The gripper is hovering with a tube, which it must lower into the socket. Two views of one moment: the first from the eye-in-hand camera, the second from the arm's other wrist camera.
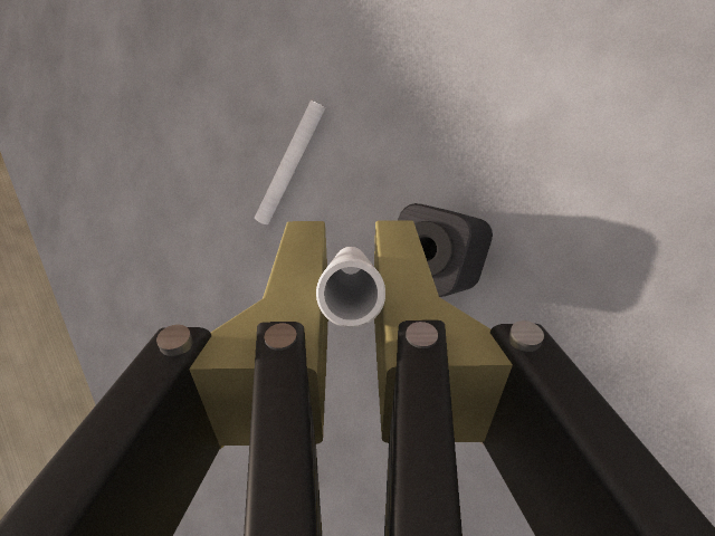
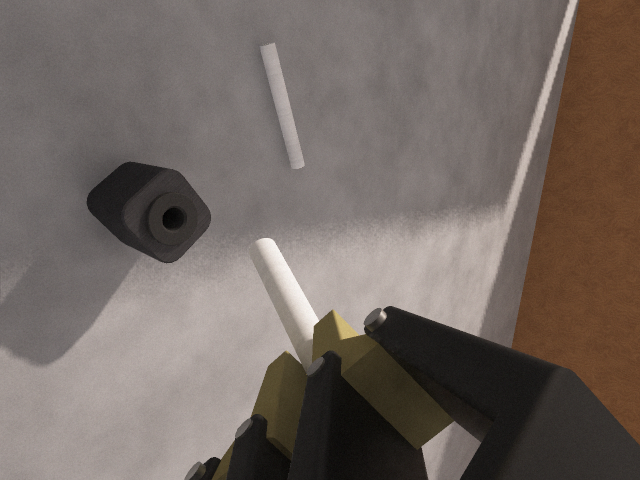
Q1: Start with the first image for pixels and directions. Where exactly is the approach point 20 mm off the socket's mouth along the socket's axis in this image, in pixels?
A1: [407, 249]

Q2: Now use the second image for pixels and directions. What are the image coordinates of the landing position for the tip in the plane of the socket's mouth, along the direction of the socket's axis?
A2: [167, 216]

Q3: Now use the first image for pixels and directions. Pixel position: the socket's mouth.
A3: [424, 249]

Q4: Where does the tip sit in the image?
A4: [350, 262]

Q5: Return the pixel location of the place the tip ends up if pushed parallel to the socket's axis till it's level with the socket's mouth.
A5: [425, 257]

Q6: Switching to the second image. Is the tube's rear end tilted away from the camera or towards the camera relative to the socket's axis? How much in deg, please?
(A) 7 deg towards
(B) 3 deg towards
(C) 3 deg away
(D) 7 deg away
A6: A

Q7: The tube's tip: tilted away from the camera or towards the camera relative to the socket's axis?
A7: away

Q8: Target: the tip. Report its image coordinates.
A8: [262, 249]

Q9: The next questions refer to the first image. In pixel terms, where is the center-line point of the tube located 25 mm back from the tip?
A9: [350, 267]

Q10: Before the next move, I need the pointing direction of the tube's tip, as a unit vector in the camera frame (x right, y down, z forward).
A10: [-0.02, -0.07, 1.00]

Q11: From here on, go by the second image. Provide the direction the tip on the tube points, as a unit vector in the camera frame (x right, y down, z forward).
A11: [-0.42, -0.60, 0.68]

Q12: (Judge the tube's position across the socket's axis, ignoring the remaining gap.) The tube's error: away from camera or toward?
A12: Toward the camera.

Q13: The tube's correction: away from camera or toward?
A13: Away from the camera.

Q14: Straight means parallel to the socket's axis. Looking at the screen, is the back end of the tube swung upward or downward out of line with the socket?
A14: downward

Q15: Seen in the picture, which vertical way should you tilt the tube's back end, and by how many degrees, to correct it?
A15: Up, 29°

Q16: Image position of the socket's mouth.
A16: [174, 219]

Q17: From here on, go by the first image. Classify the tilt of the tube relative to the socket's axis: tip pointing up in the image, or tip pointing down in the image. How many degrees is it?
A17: 2 deg up

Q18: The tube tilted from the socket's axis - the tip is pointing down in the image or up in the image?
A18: up
